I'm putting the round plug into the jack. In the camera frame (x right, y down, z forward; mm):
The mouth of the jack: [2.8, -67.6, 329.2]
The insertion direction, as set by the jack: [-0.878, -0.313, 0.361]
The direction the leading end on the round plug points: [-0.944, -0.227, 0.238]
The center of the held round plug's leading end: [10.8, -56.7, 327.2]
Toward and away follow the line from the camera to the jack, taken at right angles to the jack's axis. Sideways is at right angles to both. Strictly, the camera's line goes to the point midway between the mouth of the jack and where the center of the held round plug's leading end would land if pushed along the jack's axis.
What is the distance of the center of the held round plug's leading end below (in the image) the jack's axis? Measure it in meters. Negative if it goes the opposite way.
0.0079

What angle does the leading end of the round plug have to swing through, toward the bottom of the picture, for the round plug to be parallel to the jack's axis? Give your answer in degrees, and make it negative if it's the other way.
-4.4

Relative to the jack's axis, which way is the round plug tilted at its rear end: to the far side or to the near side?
far side

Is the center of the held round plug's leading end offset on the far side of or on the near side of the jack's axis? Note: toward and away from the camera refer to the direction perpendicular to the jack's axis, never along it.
far side
